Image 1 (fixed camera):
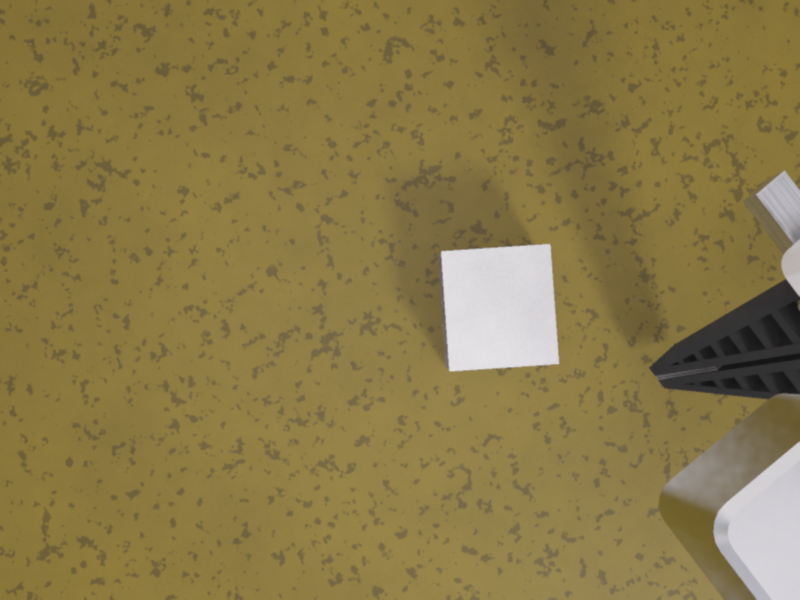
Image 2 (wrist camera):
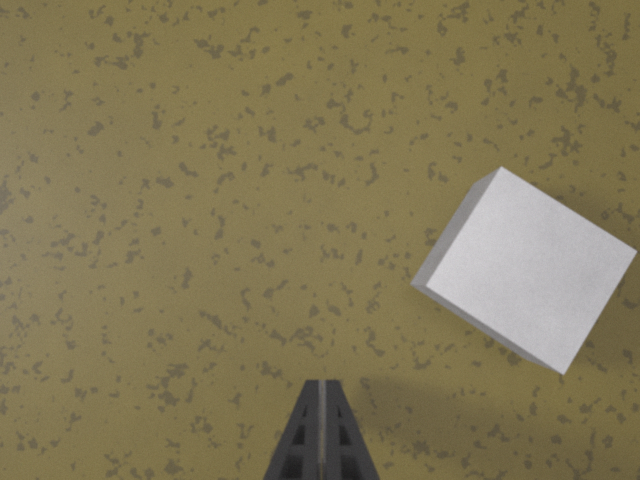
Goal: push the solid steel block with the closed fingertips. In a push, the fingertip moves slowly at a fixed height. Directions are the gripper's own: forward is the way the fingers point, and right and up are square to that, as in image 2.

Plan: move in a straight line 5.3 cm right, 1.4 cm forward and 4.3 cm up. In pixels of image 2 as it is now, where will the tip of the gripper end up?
[493, 253]

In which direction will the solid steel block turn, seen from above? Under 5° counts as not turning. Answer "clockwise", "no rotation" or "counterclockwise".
clockwise

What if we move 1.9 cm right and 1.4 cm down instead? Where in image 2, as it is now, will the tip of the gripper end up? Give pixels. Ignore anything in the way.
[383, 442]
